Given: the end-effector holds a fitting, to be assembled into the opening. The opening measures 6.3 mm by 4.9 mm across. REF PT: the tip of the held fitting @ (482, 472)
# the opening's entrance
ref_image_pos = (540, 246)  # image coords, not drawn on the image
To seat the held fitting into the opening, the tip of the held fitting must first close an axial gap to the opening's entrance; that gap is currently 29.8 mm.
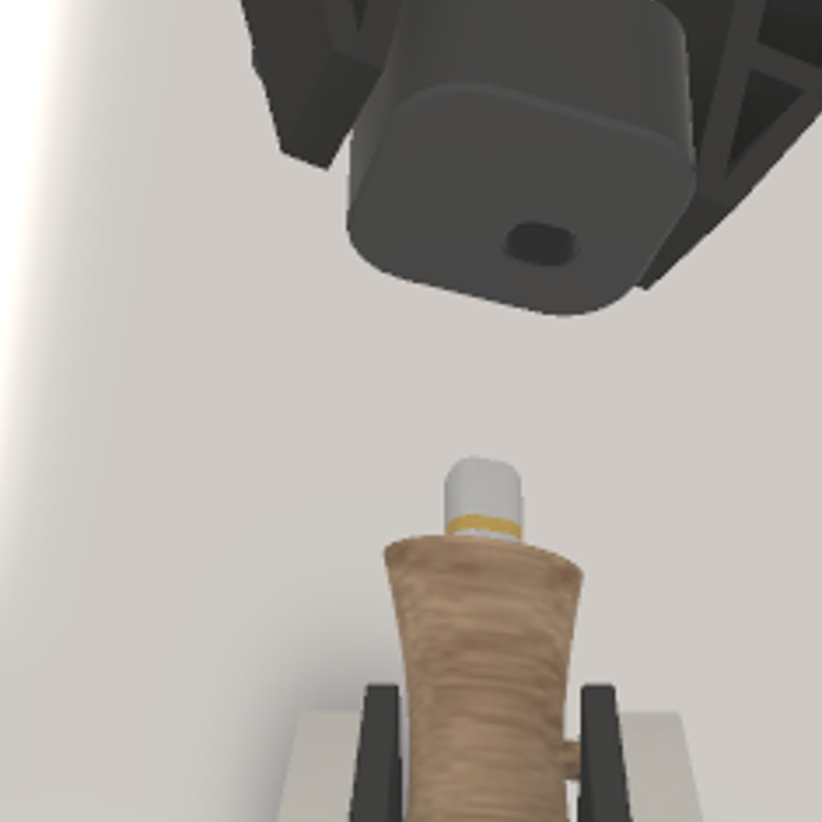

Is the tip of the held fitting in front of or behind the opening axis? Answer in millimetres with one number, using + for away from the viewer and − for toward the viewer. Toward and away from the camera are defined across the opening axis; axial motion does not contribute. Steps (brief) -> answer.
Tip at (482, 472), opening at (540, 246)
Gap along the axis ≈ 29.8 mm
Pushed straight in, it lands at (483, 169)
Its miss has a component of 77.8 px toward the viewer
Scale that way ≈ 8.48 px/mm
Offset = 77.8 / 8.48 = 9.2 mm
=> -9.2

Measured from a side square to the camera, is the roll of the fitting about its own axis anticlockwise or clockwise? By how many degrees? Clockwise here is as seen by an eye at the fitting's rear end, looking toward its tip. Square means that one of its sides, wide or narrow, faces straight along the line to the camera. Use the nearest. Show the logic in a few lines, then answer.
Across its tip, its midline runs from (452, 467) to (513, 477)
Square to the camera, that would run from (450, 473) to (514, 472)
So it's rolled about 18° clockwise
=> clockwise, 18 degrees

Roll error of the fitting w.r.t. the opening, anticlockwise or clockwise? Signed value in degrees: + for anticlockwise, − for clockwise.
3
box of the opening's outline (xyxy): [504, 224, 577, 268]
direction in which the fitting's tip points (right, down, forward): [-0.02, -0.88, 0.47]
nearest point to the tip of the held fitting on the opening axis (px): (546, 540)
